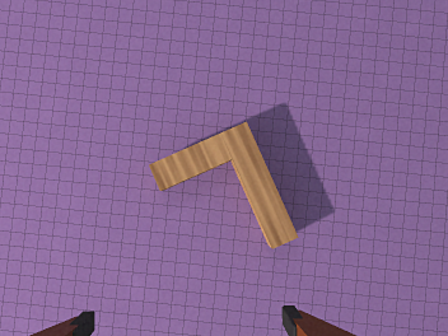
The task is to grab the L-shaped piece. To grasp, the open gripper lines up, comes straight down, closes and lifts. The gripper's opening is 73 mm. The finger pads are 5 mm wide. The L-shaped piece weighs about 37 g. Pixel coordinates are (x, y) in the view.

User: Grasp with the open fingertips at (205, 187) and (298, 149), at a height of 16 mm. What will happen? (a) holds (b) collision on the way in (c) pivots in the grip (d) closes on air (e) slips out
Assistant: a
